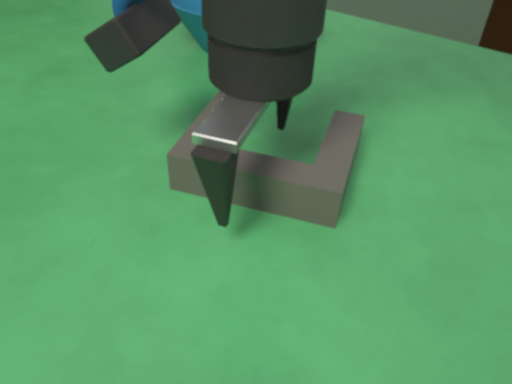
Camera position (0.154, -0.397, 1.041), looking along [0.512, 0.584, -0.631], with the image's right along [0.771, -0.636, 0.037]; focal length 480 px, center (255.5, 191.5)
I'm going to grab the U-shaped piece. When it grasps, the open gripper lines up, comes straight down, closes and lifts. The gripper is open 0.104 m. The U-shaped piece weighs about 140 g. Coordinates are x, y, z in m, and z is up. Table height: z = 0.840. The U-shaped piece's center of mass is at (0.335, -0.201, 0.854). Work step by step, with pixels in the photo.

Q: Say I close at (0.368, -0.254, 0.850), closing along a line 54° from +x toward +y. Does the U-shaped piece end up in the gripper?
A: Open fingertips: (343, 140) and (378, 240)
Their height above the table: 0.010 m
Way in: a finger hits the U-shaped piece at (349, 118).
Answer: No.
